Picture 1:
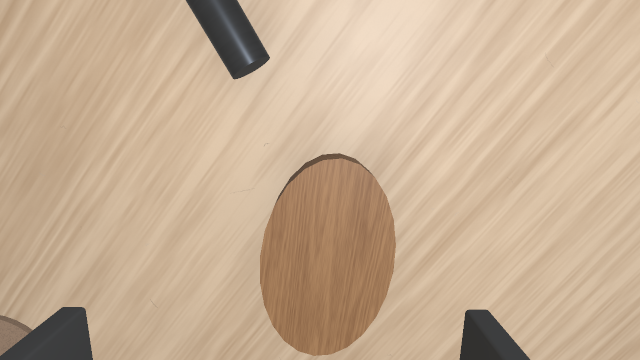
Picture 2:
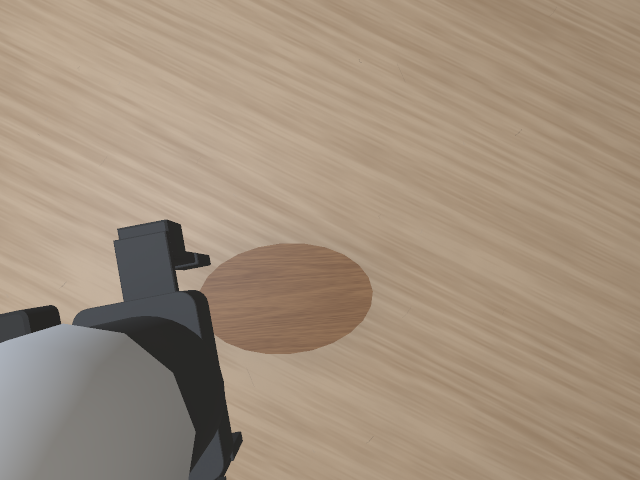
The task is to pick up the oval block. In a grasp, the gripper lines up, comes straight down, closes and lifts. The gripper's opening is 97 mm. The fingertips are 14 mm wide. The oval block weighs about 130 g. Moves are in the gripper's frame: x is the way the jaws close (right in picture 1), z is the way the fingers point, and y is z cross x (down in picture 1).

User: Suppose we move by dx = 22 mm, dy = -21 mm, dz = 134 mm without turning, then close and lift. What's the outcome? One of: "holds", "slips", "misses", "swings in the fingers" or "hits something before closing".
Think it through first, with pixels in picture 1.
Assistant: Open fingertips: (258, 166) and (409, 168)
Their height above the table: 11 mm
Way in: clear.
The fingers overlap it by 13 mm from their tips.
They meet a corner or a slope.
That's too steep for friction to hold.
Answer: slips
